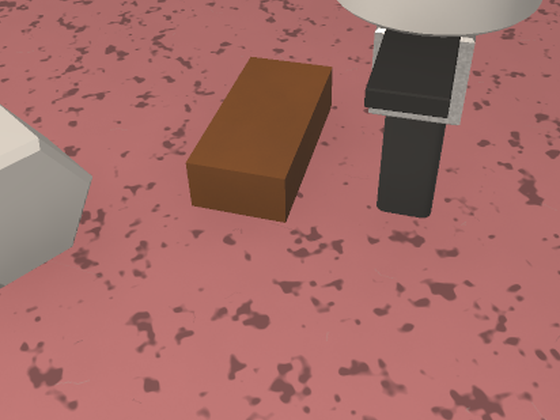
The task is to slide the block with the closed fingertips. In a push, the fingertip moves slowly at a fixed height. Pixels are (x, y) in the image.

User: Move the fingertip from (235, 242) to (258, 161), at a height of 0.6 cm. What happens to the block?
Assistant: It slides along with almost no turn.
